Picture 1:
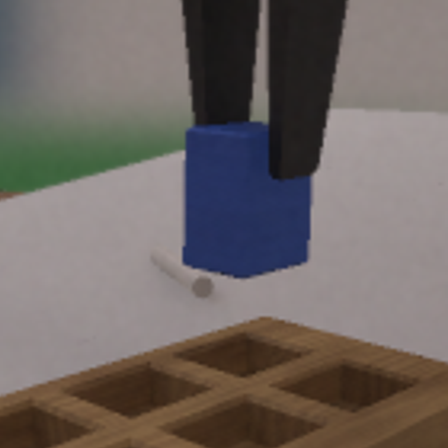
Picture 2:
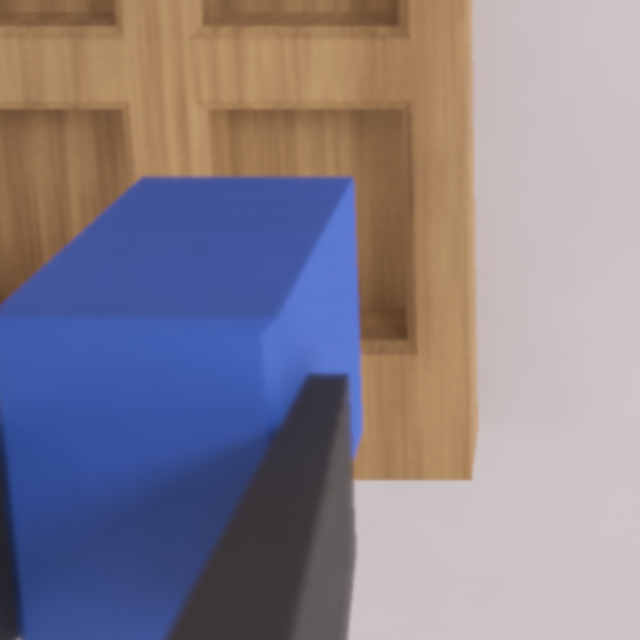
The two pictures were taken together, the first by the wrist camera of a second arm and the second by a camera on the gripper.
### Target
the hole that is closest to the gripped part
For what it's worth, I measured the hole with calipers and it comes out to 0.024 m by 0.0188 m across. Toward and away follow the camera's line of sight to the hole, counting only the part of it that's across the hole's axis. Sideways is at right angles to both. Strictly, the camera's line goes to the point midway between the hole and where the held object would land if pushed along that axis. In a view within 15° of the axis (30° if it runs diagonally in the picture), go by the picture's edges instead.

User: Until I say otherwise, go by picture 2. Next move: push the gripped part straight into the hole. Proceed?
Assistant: Yes. It's lined up and straight, so push it straight in.

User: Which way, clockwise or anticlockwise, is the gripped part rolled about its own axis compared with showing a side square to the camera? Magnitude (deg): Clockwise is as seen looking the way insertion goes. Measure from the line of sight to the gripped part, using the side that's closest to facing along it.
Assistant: Anticlockwise, 31°

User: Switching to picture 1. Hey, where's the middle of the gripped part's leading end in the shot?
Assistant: (246, 265)

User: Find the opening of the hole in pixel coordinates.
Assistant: (244, 353)

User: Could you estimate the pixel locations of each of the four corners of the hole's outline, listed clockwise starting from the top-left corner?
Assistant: (177, 355), (246, 333), (311, 351), (242, 375)

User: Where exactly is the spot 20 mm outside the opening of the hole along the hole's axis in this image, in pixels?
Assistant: (247, 265)

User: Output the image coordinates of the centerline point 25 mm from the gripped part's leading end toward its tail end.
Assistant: (250, 149)

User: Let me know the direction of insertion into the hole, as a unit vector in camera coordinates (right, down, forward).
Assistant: [-0.01, 0.97, 0.24]

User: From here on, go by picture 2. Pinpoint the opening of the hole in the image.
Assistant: (307, 231)

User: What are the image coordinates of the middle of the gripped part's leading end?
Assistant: (257, 302)

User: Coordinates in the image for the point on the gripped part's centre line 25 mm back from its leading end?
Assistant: (165, 456)

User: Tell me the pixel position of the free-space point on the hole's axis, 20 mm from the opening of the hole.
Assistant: (260, 311)

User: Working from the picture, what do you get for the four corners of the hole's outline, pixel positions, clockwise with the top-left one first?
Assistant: (204, 112), (399, 112), (406, 345), (218, 345)

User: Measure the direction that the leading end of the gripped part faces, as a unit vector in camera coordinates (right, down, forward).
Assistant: [0.00, -0.22, 0.98]

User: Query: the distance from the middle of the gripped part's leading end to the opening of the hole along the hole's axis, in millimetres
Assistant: 20.1 mm

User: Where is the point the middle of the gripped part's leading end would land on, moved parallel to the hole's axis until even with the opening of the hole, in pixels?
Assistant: (304, 222)

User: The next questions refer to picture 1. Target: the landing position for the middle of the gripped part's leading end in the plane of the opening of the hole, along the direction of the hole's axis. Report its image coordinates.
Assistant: (243, 354)

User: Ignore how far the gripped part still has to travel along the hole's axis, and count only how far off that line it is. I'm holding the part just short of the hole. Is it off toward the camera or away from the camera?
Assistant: It's off toward the camera.

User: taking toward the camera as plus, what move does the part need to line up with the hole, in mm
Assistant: -0.8 mm
